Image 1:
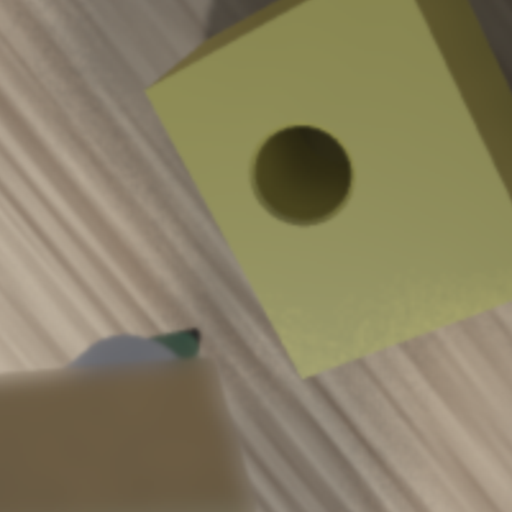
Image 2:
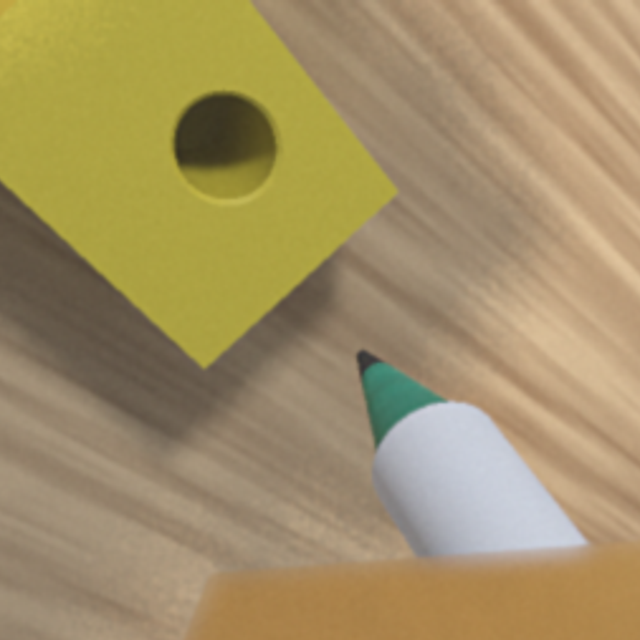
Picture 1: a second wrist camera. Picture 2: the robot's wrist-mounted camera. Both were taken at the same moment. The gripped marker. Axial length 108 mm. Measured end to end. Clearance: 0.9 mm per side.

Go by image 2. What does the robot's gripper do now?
Tilt the gripped marker's rear end 7° toward the top of the picture, pivoting on its leading end. Move the gripped marker 3.9 mm to the right and 4.8 mm toward the top of the picture. Then push it straight in.
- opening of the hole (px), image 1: [301, 174]
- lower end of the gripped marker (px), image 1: [195, 333]
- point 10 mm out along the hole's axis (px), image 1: [287, 194]
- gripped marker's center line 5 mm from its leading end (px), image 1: [183, 346]
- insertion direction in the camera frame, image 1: [0.38, -0.48, 0.79]
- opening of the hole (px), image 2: [227, 149]
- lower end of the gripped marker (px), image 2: [361, 354]
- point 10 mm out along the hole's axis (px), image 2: [243, 166]
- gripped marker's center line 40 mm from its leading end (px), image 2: [497, 547]
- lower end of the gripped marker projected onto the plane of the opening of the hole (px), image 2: [209, 182]
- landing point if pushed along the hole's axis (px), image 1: [326, 150]
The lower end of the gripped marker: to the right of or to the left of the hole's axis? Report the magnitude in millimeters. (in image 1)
right, 3.9 mm
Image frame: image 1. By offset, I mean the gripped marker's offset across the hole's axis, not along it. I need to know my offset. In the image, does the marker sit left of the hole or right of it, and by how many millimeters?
Right of it, 3.9 mm
